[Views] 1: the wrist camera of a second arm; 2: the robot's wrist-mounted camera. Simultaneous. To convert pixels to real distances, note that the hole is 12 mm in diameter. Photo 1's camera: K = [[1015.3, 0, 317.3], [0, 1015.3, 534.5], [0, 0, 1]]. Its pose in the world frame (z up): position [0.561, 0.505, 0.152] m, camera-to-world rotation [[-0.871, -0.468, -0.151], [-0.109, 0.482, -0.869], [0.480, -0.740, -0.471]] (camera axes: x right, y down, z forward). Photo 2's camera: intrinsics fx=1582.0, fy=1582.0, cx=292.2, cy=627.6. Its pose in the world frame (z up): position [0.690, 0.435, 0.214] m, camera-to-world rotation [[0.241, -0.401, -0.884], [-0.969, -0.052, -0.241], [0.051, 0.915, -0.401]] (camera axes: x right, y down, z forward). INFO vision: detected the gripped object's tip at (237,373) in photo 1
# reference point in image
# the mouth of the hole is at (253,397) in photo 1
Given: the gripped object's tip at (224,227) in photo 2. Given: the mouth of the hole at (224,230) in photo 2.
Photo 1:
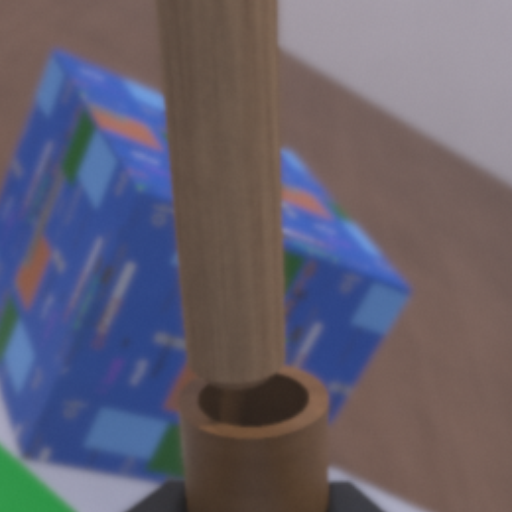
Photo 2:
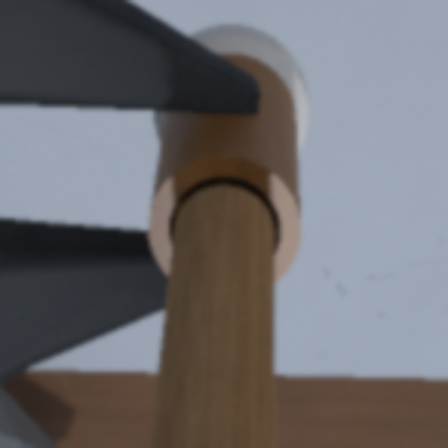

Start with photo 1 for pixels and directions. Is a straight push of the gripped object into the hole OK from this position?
No. Shift the gripped object 1.6 mm to the right. Then slide it straight in.
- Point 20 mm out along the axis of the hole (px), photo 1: (245,213)
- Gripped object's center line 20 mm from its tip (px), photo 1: (226,182)
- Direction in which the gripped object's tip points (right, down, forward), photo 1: [0.00, 0.79, 0.61]
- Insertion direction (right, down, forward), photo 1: [0.00, 0.79, 0.61]
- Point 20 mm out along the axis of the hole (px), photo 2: (220,315)
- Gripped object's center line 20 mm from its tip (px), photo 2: (220,313)
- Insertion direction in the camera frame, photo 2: [-0.01, -0.61, 0.80]
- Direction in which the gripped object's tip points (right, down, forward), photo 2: [-0.01, -0.61, 0.80]
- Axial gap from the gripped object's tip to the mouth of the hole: 3.0 mm
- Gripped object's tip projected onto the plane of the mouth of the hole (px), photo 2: (225,216)
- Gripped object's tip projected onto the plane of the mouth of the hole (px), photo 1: (238,398)
